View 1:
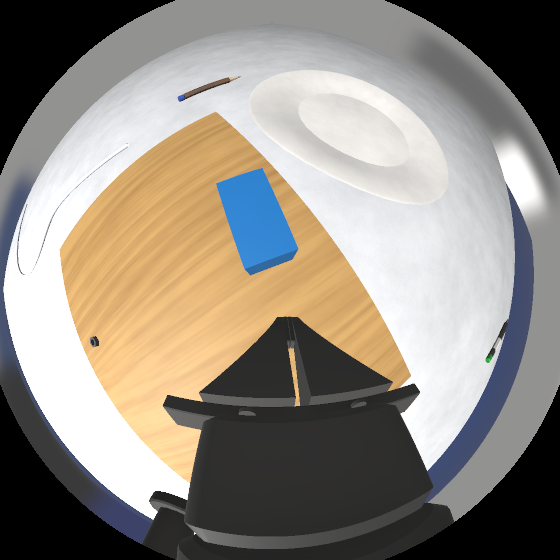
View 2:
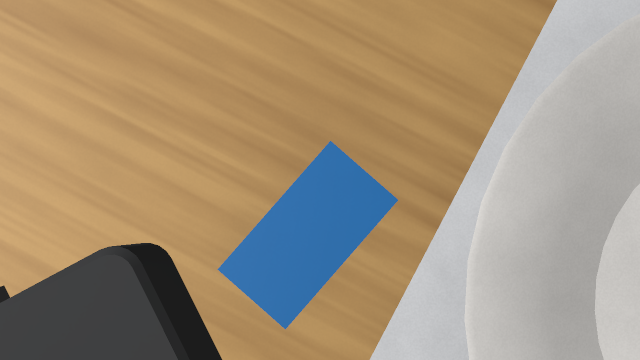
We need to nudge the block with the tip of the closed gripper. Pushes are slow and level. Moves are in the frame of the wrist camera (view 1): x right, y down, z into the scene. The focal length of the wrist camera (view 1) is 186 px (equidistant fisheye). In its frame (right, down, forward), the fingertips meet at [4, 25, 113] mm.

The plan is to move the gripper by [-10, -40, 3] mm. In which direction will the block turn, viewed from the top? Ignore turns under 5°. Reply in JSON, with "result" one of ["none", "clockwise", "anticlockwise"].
{"result": "none"}

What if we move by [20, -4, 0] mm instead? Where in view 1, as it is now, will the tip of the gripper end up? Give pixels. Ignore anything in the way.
[318, 313]

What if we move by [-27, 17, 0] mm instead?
[244, 345]
